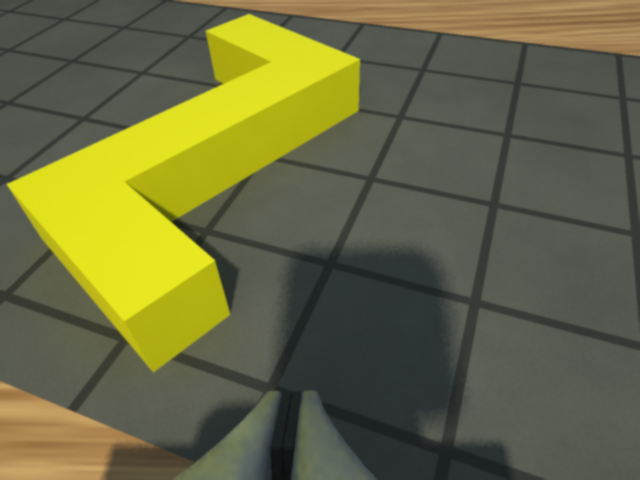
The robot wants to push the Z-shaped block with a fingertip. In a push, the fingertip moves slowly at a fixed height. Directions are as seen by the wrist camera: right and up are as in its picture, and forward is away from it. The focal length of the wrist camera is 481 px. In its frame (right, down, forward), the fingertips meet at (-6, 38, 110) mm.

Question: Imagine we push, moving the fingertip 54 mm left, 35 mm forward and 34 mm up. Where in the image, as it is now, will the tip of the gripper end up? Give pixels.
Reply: (121, 253)

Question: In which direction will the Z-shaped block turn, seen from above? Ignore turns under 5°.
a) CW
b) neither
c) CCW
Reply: a

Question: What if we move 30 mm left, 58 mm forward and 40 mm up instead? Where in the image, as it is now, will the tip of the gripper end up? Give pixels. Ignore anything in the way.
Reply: (216, 235)

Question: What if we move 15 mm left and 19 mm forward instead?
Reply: (238, 382)

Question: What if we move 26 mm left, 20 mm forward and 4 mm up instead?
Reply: (201, 367)
